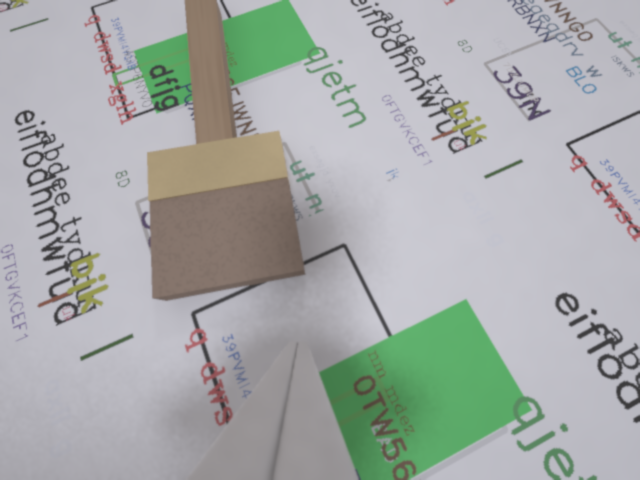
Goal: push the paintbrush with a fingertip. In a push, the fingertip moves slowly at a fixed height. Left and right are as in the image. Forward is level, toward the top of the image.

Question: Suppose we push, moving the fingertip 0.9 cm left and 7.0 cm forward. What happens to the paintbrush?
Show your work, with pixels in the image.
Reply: The push goes from (298, 361) to (283, 205).
In the image, it goes mostly up.
The center of mass is at (219, 158).
The push's line passes right of the center of mass.
Pushing up, right of the center of mass, turns it counterclockwise.
Answer: It slides, and turns counterclockwise by about 10° (seen from above).

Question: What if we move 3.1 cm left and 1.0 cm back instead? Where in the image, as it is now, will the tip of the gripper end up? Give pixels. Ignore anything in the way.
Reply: (221, 388)

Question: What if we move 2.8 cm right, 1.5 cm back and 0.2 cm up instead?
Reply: (368, 403)
